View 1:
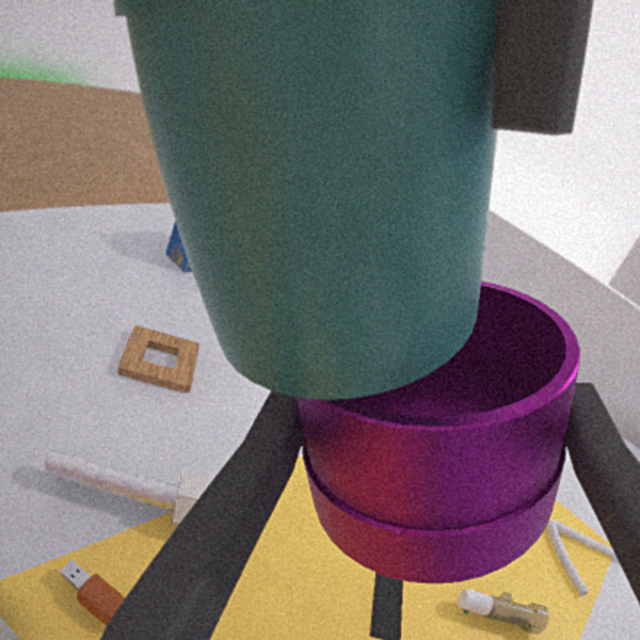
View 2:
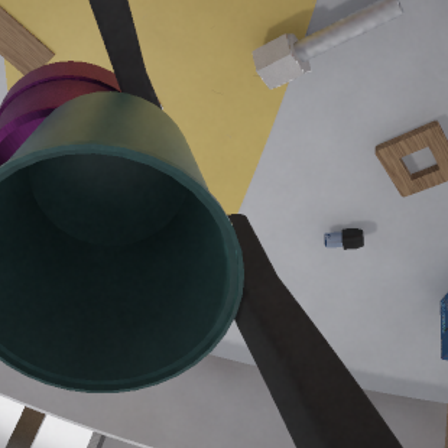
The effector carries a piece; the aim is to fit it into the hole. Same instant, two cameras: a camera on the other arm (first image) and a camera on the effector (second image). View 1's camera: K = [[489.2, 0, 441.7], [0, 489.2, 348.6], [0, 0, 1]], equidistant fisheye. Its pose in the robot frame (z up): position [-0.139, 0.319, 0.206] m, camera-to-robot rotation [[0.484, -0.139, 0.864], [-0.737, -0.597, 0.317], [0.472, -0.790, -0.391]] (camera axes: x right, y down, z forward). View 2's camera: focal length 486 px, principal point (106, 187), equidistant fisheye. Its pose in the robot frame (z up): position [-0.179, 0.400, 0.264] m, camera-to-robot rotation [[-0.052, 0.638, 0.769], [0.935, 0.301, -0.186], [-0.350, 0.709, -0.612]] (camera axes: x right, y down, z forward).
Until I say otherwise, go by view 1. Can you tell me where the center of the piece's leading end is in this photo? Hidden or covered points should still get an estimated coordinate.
(345, 303)

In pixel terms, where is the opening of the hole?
(435, 332)

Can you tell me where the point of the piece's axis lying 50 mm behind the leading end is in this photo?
(322, 52)

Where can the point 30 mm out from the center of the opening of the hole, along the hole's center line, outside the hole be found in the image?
(436, 197)

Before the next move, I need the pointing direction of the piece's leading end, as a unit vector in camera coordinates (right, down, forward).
[-0.02, 0.76, 0.65]

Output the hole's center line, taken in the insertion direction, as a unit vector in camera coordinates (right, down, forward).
[-0.01, 0.85, 0.52]

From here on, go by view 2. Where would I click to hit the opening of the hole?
(65, 190)

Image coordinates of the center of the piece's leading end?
(108, 173)

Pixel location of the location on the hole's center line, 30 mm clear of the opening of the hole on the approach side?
(60, 243)

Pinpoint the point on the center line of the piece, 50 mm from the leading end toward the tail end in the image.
(96, 254)

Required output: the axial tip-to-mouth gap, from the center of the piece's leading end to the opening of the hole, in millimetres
8.4 mm

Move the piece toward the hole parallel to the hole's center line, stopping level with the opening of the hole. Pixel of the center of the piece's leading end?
(108, 161)

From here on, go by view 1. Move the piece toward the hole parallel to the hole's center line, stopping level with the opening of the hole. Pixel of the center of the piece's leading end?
(348, 338)

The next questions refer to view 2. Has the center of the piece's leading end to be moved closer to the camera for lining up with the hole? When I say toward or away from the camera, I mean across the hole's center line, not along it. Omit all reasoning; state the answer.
no

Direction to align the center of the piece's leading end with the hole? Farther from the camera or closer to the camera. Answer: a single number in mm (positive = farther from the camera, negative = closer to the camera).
12.2

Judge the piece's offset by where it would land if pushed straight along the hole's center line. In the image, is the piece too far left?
No

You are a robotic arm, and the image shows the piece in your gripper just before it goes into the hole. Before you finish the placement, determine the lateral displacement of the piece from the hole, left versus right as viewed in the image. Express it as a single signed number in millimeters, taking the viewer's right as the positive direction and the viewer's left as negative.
+14.3 mm

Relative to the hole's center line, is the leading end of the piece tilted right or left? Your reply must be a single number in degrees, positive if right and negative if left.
5

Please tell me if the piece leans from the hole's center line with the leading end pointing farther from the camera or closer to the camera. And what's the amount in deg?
farther, 8 degrees

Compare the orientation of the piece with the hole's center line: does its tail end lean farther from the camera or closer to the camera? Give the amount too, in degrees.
closer, 8 degrees

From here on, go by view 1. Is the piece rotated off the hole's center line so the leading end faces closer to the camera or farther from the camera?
farther

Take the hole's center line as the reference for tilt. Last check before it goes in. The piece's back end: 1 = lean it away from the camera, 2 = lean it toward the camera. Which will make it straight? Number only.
1
